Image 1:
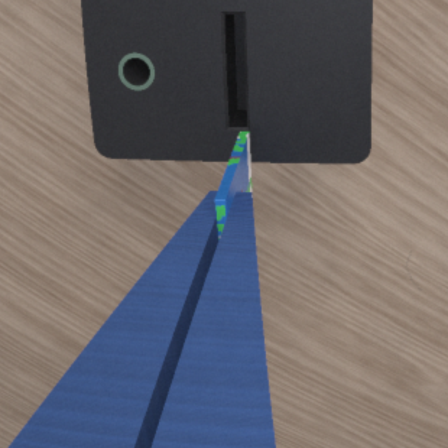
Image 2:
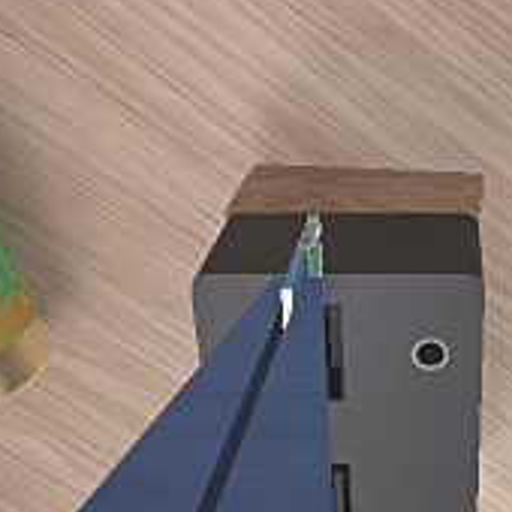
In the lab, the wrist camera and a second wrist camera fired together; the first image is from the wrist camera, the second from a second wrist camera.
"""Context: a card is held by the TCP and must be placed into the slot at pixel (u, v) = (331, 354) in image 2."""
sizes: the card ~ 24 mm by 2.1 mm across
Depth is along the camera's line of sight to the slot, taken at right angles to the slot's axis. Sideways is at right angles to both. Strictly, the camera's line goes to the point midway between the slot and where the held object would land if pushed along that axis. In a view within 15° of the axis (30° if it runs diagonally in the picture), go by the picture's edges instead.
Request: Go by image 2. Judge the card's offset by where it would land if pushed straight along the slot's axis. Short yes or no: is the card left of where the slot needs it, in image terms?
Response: Yes

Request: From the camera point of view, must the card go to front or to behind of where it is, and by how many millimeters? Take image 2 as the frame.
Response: To behind, 24 mm

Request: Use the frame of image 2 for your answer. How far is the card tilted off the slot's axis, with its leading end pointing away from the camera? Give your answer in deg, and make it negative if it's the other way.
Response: 3

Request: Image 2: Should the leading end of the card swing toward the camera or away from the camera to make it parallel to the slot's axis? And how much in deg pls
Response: Toward, 3 degrees
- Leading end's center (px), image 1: (247, 179)
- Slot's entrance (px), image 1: (235, 72)
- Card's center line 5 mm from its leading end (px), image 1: (244, 189)
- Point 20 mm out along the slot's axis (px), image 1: (218, 101)
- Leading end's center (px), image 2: (316, 264)
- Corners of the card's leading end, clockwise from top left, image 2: (310, 214), (320, 214), (323, 312), (313, 312)
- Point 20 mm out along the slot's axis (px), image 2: (318, 413)
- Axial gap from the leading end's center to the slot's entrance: 2 mm
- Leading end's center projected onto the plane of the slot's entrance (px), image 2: (317, 261)
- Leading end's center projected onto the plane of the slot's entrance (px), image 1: (248, 176)
